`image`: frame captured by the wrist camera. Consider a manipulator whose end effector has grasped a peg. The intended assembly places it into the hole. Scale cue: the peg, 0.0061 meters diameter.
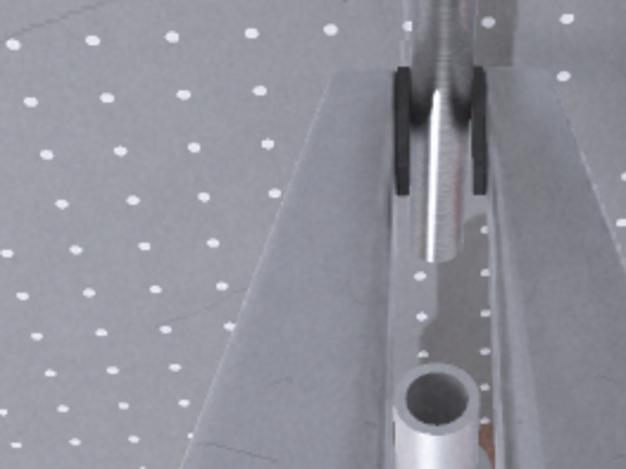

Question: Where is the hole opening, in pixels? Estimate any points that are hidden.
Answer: (436, 398)

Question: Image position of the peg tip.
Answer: (435, 241)

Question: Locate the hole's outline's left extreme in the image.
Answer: (405, 398)

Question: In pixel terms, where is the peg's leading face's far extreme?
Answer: (435, 220)

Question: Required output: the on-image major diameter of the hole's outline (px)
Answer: 63 px

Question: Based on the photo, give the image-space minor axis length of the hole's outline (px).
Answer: 53 px

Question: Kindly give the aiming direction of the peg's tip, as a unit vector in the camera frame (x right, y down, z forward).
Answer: [-0.02, 0.72, 0.70]

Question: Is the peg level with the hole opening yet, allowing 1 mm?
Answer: No

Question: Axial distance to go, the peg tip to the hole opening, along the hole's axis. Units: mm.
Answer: 26.9 mm

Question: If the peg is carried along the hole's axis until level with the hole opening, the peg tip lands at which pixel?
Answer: (436, 383)

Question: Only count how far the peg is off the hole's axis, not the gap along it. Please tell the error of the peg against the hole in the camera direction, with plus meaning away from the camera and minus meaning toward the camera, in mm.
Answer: +2.1 mm

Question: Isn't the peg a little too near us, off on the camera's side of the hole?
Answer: No

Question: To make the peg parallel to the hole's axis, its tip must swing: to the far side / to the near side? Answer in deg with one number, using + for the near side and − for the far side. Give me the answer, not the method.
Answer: 0

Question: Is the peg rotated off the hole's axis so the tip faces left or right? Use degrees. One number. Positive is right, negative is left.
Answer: -1

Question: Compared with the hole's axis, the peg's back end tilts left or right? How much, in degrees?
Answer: Right, 1°
